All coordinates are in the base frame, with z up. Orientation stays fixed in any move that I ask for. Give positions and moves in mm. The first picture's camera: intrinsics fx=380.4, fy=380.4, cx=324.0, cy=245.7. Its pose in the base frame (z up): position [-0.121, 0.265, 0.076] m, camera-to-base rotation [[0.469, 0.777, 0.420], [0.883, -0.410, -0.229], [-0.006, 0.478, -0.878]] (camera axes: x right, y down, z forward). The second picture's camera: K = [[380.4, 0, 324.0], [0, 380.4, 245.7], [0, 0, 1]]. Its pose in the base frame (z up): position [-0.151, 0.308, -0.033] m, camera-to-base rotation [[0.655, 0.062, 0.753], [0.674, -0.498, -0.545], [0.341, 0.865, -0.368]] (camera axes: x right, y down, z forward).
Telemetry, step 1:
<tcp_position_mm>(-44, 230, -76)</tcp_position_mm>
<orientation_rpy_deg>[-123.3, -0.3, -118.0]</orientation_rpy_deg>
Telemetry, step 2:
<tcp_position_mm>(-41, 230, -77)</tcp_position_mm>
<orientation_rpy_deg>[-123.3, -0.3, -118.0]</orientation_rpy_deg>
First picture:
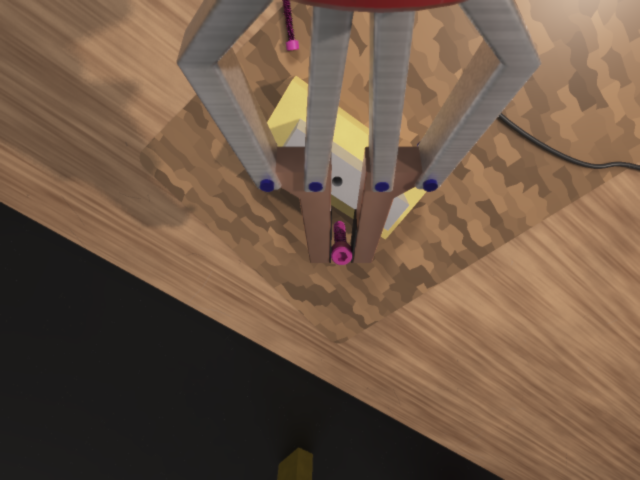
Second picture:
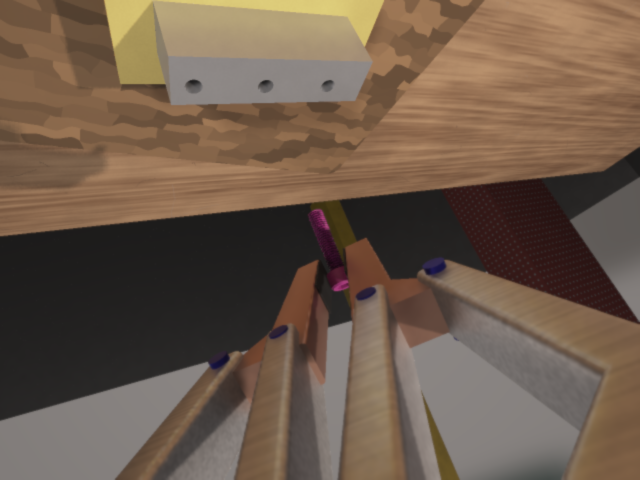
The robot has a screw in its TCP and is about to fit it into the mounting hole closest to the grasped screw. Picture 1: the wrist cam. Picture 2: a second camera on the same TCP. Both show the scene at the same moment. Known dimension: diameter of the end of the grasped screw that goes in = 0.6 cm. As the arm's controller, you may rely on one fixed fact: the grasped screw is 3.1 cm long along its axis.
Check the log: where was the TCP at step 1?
(-44, 230, -76)
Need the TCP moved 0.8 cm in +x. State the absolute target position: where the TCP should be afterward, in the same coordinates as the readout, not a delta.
(-33, 230, -77)
